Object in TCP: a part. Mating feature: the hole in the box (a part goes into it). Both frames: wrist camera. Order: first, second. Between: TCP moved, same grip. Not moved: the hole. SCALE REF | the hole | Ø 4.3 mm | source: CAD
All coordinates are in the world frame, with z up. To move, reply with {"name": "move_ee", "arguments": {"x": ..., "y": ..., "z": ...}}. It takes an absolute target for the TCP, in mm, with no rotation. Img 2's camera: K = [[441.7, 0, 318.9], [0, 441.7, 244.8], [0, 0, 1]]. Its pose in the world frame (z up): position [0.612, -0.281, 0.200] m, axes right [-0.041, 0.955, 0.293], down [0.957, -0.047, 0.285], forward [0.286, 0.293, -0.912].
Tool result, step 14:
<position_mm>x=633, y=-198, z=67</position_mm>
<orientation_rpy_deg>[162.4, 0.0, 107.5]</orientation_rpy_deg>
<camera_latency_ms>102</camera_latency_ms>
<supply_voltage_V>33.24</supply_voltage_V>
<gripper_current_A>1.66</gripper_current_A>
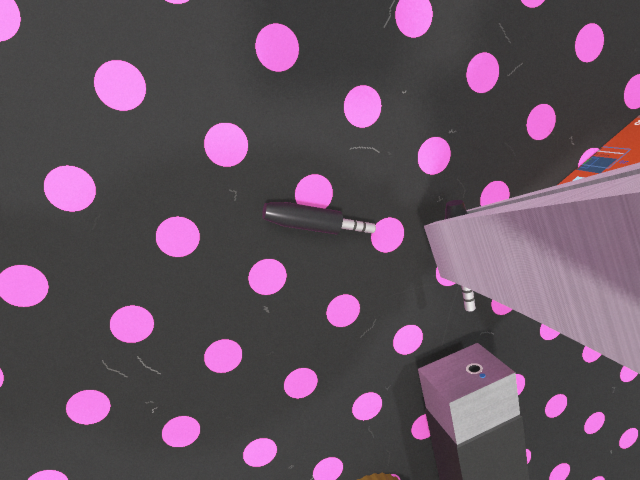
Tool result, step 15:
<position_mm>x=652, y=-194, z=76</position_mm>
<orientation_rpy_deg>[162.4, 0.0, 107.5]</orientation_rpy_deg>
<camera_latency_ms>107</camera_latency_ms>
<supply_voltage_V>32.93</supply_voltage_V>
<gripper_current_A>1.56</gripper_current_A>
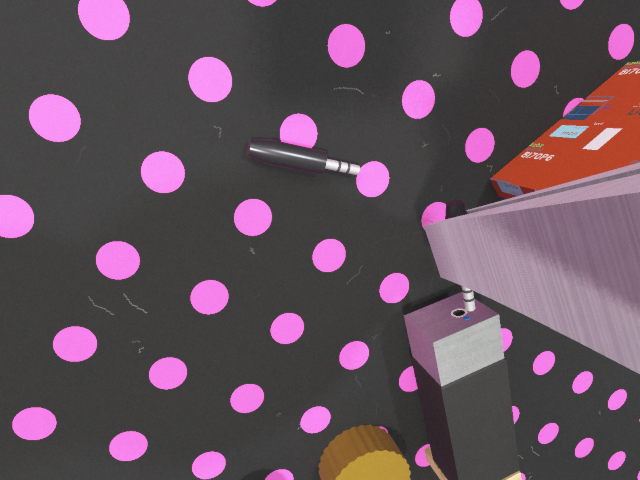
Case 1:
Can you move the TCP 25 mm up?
{"name": "move_ee", "arguments": {"x": 652, "y": -194, "z": 101}}

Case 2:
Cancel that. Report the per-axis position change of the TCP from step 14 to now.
x=19, y=4, z=9
